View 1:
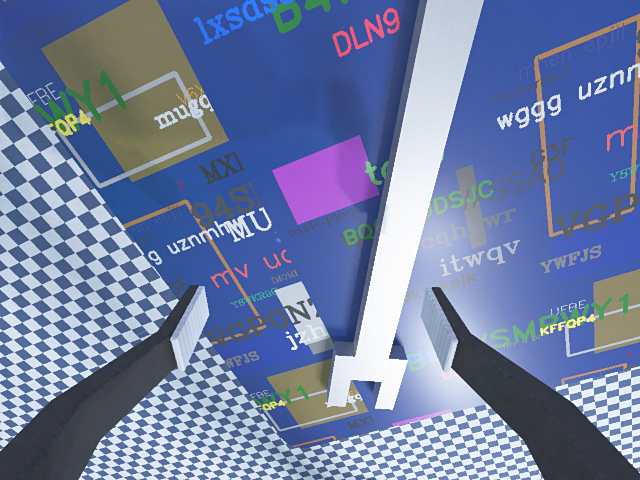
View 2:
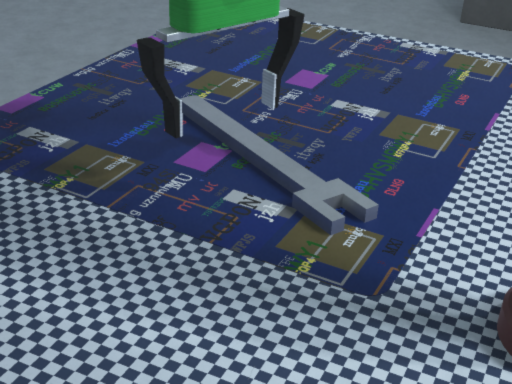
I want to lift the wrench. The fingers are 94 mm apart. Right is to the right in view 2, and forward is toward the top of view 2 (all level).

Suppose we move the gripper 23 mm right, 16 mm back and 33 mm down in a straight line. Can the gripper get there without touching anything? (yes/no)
yes
